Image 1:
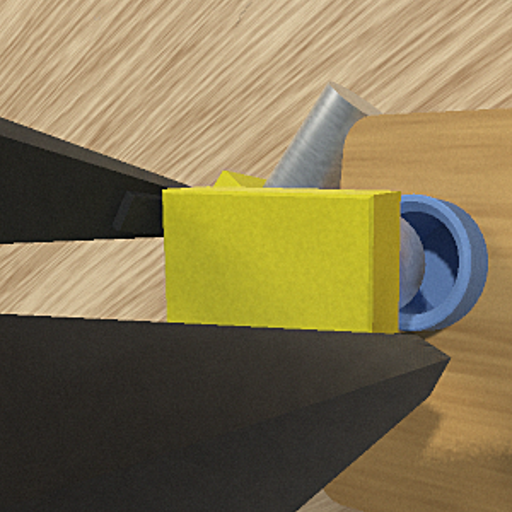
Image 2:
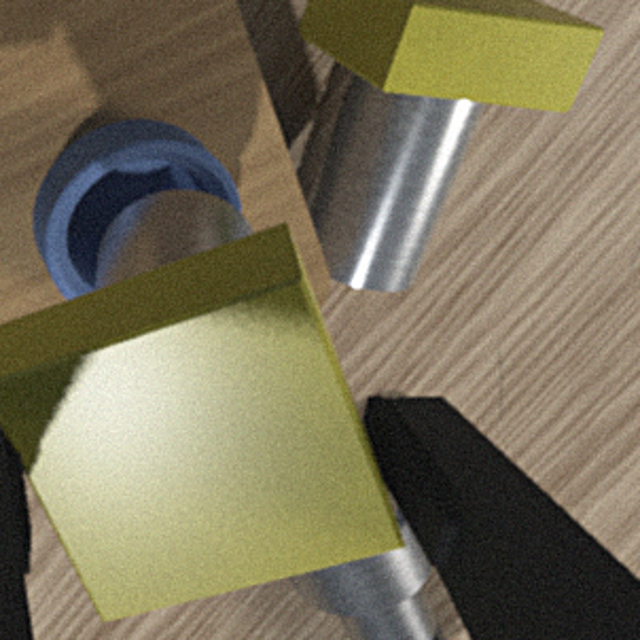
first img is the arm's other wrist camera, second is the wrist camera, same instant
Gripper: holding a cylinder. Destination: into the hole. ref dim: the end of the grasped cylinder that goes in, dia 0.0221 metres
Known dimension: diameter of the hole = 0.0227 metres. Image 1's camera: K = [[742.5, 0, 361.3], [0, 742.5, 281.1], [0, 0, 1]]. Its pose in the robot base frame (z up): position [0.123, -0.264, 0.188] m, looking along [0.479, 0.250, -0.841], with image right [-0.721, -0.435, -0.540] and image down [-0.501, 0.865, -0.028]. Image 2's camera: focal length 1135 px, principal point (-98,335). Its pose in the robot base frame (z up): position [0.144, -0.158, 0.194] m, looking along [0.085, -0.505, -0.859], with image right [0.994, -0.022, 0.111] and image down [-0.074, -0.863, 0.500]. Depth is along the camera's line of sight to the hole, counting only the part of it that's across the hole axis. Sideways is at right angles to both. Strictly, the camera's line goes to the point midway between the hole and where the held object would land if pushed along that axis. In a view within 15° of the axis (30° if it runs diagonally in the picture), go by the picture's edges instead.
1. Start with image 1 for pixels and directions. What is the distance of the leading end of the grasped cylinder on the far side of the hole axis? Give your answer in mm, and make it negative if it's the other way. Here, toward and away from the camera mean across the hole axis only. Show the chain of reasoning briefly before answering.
Image 1: tip at (373,261), hole at (407,262)
Image 2: tip at (177,264), hole at (144,236)
Let g be the gap along the axis, d the offset away from image 1's camera, and s the offset downward in image 1
s ≈ 0.6 mm
In image 1 it looks 7.0 mm out along the axis: 0.49 g + 0.87 d = 7.0
In image 2 it looks 1.5 mm across the axis (right is positive): 0.98 d + 0.18 s = 1.5
Solving: g = 11.8 mm, d = 1.4 mm
Answer: 1.4
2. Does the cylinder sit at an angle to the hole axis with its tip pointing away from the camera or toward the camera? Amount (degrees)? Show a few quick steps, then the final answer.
Tip at (373,261)
50 mm back along its center line: (262,307)
If it were straight, that would be at (195,244)
The difference has a component of 62.7 px toward the camera
At about 5.14 px/mm, that's 62.7 / 5.14 = 12.2 mm
Its back end leans asin(12.2 / 50) = 14° that way, so its tip points away from the camera
Answer: away, 14 deg
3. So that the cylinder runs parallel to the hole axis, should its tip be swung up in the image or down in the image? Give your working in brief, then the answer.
Tip at (373,261)
50 mm back along its center line: (262,307)
If it were straight, that would be at (195,244)
The difference has a component of 54.2 px down in the image
At about 6.89 px/mm, that's 54.2 / 6.89 = 7.9 mm
Its back end leans asin(7.9 / 50) = 9° that way, so its tip points up in the image
Answer: down
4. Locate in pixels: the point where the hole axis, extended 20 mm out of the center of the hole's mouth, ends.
(357,257)
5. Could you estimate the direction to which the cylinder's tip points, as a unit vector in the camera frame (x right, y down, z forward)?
[0.33, -0.15, 0.93]
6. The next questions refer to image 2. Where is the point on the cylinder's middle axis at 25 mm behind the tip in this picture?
(184,350)
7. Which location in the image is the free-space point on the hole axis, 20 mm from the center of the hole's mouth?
(189,300)
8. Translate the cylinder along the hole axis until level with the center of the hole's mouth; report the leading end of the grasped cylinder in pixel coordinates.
(152,229)
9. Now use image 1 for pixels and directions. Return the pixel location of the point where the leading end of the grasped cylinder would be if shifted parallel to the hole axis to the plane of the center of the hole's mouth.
(401,264)
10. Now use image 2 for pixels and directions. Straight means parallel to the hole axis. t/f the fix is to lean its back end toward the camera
false
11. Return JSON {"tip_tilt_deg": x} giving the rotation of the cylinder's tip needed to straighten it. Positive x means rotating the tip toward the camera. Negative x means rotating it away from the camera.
{"tip_tilt_deg": 12}
